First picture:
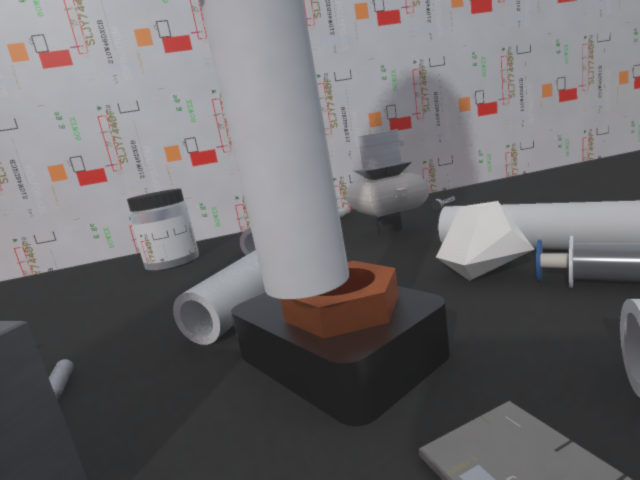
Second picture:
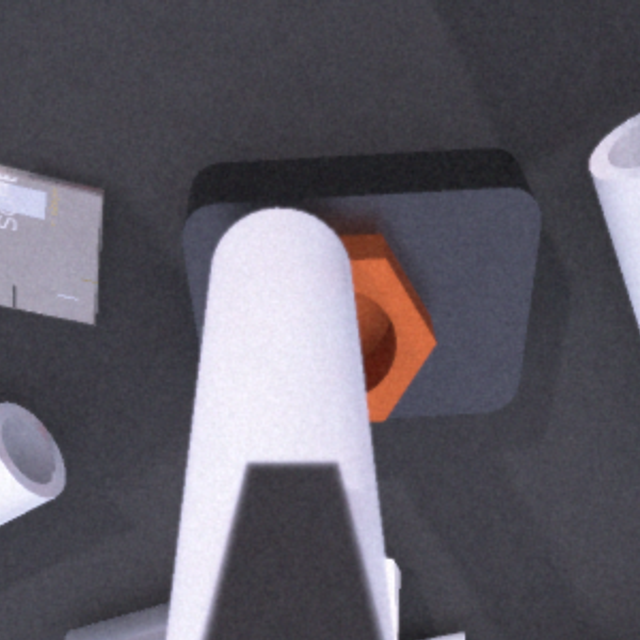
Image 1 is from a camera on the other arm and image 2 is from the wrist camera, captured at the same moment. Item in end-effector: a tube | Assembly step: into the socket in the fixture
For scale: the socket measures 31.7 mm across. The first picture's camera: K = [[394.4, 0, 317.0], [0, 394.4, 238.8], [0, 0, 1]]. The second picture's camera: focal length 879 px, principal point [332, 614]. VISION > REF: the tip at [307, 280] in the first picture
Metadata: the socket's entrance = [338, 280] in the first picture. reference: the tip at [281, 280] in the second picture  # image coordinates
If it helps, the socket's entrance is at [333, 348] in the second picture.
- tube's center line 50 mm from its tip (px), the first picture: [279, 141]
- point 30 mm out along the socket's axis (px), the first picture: [327, 212]
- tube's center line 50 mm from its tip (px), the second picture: [281, 407]
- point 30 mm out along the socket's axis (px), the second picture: [338, 418]
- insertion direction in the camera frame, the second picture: [-0.04, -0.74, 0.68]
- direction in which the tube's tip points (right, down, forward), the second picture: [-0.04, -0.73, 0.69]
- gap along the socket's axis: 0.0109 m
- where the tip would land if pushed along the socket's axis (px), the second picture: [281, 257]
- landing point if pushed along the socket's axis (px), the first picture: [312, 307]
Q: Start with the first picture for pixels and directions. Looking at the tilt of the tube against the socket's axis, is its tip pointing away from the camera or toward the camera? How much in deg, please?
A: 0°
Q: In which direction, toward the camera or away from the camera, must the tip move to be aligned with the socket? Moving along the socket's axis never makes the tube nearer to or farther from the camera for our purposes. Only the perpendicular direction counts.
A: away
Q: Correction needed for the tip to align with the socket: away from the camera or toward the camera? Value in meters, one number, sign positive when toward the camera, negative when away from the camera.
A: -0.0234
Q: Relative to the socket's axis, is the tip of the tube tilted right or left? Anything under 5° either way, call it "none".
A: none
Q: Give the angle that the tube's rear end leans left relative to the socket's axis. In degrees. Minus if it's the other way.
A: +1
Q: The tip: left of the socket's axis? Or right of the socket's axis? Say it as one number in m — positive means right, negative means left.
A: -0.0121
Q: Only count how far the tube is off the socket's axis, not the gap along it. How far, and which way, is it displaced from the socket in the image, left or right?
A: 12.1 mm left
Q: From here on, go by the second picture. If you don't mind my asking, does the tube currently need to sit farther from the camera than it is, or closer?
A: farther
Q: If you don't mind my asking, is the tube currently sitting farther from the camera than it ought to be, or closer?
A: closer
